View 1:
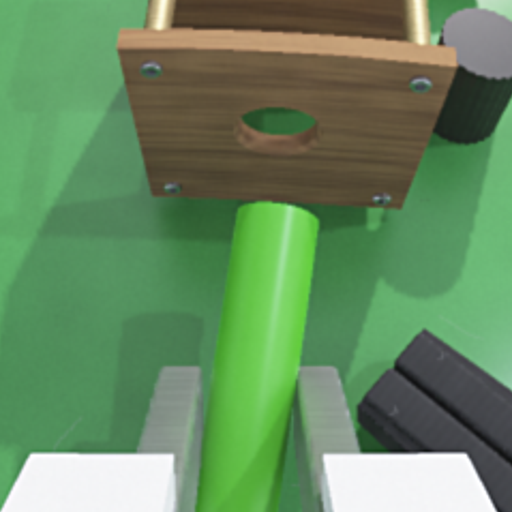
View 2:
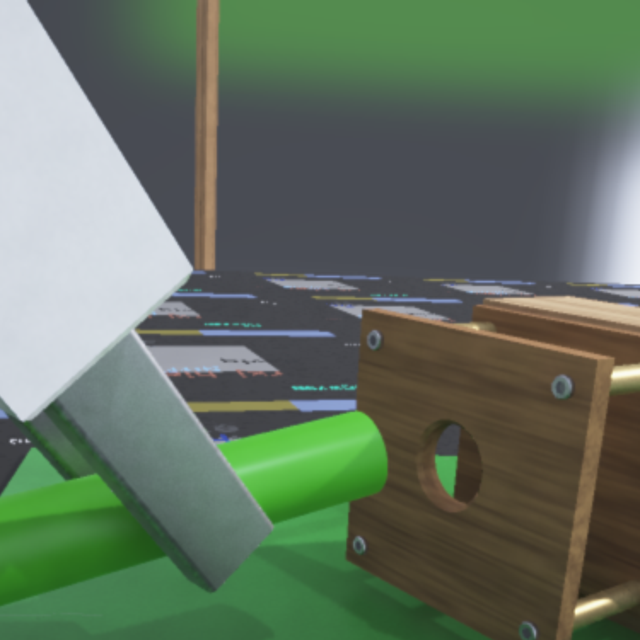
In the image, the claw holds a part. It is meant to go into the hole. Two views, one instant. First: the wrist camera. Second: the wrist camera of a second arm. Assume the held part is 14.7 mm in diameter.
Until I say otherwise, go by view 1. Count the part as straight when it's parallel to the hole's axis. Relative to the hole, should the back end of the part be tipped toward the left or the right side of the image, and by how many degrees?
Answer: Toward the right side, 5 degrees
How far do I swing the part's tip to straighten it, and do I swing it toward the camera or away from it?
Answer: 8°, away from the camera
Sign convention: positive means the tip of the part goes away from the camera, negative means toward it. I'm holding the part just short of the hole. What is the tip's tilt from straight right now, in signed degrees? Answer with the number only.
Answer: -8
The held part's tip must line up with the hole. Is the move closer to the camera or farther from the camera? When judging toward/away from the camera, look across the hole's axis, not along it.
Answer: Farther
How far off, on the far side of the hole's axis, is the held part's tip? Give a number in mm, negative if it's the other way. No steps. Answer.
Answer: -6
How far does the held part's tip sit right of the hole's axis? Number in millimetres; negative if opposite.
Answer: 1
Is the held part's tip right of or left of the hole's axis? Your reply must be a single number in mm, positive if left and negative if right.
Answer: -1
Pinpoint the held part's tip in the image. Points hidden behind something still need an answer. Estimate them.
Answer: (277, 217)
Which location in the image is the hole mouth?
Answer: (278, 132)
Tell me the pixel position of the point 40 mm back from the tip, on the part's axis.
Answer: (245, 439)
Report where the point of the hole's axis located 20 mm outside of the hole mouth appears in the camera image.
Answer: (273, 221)
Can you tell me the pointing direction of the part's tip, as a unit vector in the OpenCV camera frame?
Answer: [0.15, -0.98, 0.10]
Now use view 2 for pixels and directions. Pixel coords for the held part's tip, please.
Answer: (363, 453)
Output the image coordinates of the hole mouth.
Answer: (447, 466)
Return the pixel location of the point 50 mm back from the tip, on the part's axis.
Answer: (77, 530)
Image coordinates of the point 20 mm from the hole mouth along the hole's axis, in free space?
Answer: (366, 481)
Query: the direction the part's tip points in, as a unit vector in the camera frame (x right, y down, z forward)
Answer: [0.83, -0.25, 0.50]
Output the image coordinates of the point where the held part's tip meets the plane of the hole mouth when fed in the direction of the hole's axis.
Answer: (453, 438)
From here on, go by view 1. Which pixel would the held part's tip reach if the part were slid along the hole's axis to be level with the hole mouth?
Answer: (282, 117)
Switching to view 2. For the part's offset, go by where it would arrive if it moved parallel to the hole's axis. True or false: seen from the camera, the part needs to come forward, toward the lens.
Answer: False
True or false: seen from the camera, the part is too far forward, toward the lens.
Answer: True
